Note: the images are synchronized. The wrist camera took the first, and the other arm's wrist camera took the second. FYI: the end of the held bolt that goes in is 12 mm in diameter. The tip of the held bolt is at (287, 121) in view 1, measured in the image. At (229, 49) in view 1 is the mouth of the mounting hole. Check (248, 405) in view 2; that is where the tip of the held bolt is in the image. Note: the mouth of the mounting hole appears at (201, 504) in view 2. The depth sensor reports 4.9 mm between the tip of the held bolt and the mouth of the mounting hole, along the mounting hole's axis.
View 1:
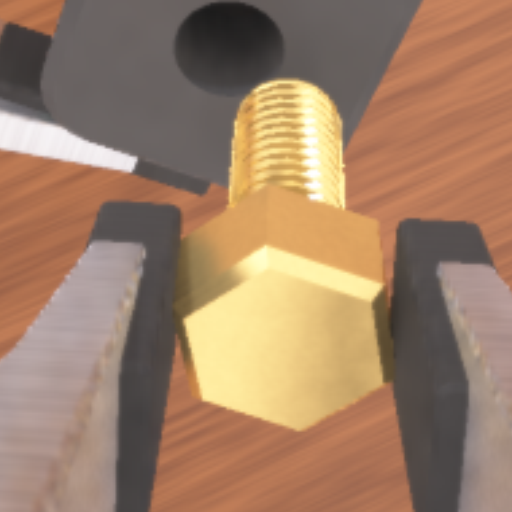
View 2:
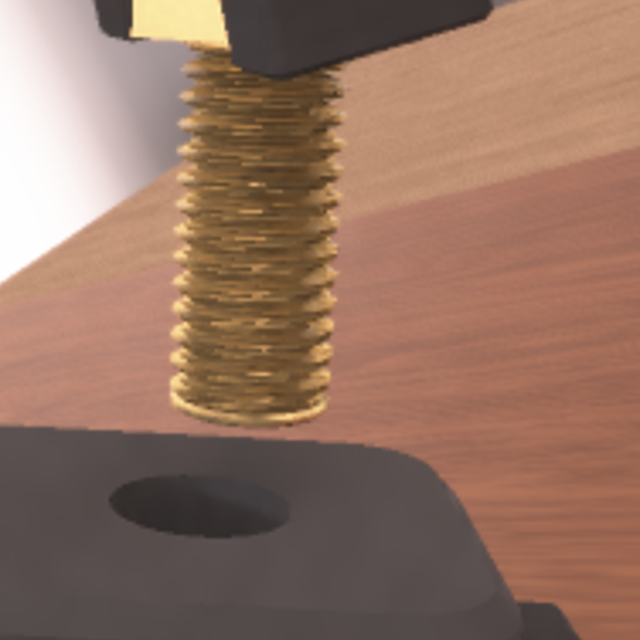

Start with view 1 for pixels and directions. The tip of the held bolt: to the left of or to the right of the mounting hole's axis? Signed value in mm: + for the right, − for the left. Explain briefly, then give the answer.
Leading end at (287, 121), mounting hole at (229, 49)
Gap along the axis ≈ 4.9 mm
Pushed straight in, it lands at (287, 97)
Its miss has a component of 60.9 px to the right
Scale that way ≈ 8.69 px/mm
Offset = 60.9 / 8.69 = 7.0 mm
So: 7.0

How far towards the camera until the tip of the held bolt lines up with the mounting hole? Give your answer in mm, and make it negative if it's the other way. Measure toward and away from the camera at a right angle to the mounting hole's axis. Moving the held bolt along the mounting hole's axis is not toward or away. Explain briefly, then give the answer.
View 1: leading end at (287, 121), mounting hole at (229, 49)
View 2: leading end at (248, 405), mounting hole at (201, 504)
Let g be the gap along the axis, d the offset away from view 1's camera, and s the offset to the right in view 1
s ≈ 7.0 mm
In view 1 it looks 7.4 mm out along the axis: 0.52 g + 0.85 d - 0.04 s = 7.4
In view 2 it looks 7.5 mm out along the axis: 0.94 g + 0.13 d + 0.31 s = 7.5
Solving: g = 4.8 mm, d = 6.1 mm
So: 6.1

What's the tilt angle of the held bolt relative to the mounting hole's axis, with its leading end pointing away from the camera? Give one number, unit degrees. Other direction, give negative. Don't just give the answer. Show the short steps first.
Leading end at (287, 121)
30 mm back along its center line: (285, 296)
If it were straight, that would be at (284, 303)
The difference has a component of 6.3 px nearer to the camera
At about 8.23 px/mm, that's 6.3 / 8.23 = 0.8 mm
Its tail end leans asin(0.8 / 30) = 2° that way, so its leading end points further from the camera
So: 2

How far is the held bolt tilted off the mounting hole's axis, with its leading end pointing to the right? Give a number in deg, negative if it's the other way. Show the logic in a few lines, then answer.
Leading end at (287, 121)
30 mm back along its center line: (285, 296)
If it were straight, that would be at (284, 303)
The difference has a component of 0.1 px to the right
At about 10.79 px/mm, that's 0.1 / 10.79 = 0.0 mm
Its tail end leans asin(0.0 / 30) = 0° that way
So: 0

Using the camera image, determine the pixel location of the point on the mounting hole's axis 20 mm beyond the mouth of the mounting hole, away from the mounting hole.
(219, 152)

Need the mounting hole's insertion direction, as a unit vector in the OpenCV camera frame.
[0.07, -0.48, 0.87]

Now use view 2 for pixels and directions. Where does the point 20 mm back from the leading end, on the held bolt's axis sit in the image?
(261, 135)

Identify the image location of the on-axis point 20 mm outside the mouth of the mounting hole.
(219, 221)

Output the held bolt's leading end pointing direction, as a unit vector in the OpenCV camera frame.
[-0.02, 0.97, 0.26]

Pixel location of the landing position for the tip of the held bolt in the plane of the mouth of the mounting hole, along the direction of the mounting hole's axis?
(244, 468)

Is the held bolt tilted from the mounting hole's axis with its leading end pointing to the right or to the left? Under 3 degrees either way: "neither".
neither
